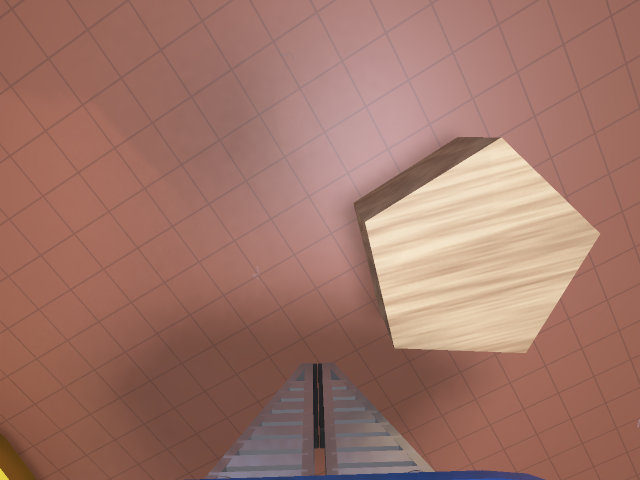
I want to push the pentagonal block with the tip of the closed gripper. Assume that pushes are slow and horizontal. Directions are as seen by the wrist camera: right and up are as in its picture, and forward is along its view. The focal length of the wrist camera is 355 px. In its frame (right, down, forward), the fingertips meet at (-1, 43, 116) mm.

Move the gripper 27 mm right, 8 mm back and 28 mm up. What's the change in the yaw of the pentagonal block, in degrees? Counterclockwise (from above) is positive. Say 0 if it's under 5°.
0
